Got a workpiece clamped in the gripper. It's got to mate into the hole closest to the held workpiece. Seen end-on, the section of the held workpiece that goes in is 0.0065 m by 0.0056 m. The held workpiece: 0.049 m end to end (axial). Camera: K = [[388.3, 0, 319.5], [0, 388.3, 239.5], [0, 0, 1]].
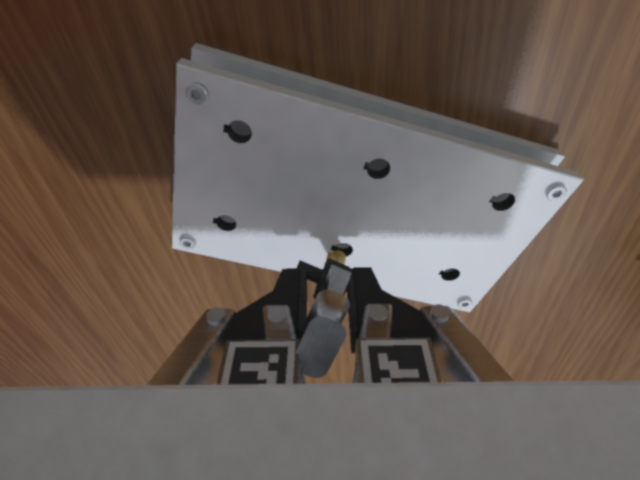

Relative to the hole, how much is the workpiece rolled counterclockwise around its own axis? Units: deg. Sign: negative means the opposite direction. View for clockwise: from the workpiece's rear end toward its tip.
-5
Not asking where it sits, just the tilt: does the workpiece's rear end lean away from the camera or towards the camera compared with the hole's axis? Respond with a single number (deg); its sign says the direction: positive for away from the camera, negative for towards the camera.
-20
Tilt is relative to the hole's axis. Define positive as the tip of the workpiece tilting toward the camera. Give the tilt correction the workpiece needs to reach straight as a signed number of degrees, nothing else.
20
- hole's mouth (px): (343, 250)
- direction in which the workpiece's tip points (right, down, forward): [0.13, -0.36, 0.92]
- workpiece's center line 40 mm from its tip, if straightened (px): (337, 365)
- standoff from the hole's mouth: 1 mm
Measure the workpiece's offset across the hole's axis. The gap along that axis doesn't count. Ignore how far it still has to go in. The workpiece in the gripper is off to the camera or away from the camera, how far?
Away from the camera, 2 mm.
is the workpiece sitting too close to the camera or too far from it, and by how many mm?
too far from the camera, 2 mm
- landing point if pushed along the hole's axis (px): (337, 255)
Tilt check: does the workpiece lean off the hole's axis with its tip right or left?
right
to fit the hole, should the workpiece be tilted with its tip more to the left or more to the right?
left
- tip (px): (337, 257)
